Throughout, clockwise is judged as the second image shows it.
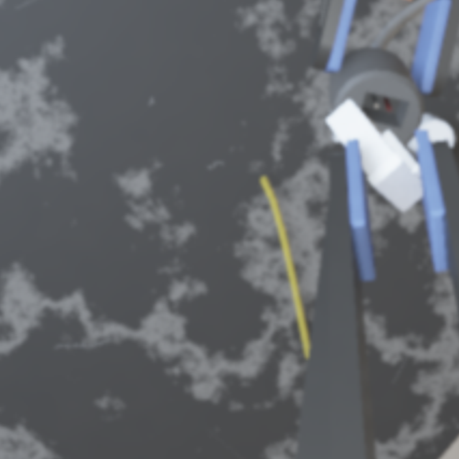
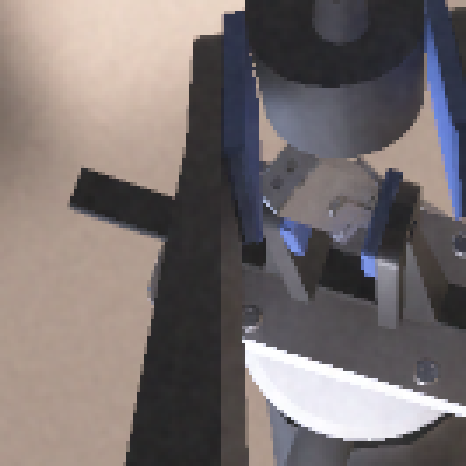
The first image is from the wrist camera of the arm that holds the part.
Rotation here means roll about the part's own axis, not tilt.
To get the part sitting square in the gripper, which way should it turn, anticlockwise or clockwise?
Anticlockwise

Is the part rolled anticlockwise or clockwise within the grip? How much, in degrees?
Clockwise, 26°

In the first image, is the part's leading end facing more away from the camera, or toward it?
Away
